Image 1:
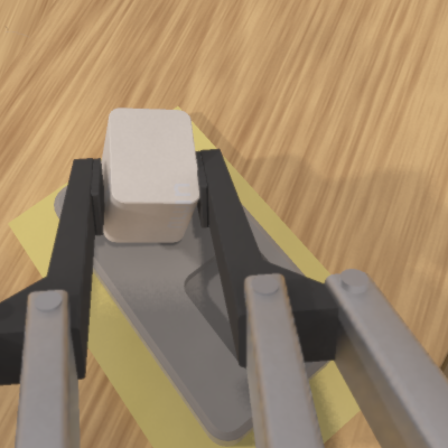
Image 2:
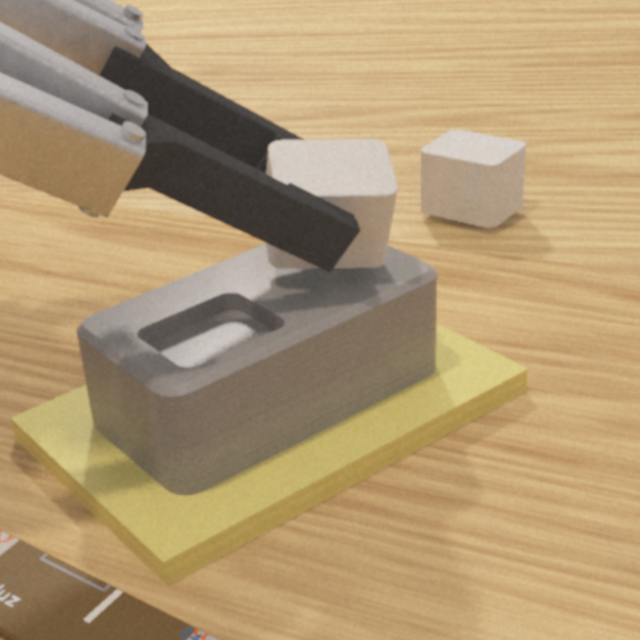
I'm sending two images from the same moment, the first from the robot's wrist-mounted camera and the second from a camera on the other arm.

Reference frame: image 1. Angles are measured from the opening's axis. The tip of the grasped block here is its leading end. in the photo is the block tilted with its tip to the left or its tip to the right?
left

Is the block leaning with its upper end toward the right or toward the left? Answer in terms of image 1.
Its upper end is leaning toward the right.

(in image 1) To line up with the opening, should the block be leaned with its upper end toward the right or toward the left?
Its upper end should be leaned toward the left.

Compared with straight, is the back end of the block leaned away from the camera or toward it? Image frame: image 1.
Away from the camera

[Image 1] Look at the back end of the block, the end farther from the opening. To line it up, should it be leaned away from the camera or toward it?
Toward it

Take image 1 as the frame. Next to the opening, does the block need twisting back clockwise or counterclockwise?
counterclockwise

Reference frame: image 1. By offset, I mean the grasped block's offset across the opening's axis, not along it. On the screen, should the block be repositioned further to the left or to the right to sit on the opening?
It should be repositioned further to the right.

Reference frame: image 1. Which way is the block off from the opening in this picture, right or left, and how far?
Left, 23.5 mm

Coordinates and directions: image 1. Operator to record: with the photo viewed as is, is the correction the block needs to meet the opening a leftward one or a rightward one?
Rightward

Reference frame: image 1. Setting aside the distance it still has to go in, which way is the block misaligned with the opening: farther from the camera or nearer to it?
Farther

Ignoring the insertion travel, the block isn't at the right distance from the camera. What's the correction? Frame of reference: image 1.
Bring it closer to the camera.
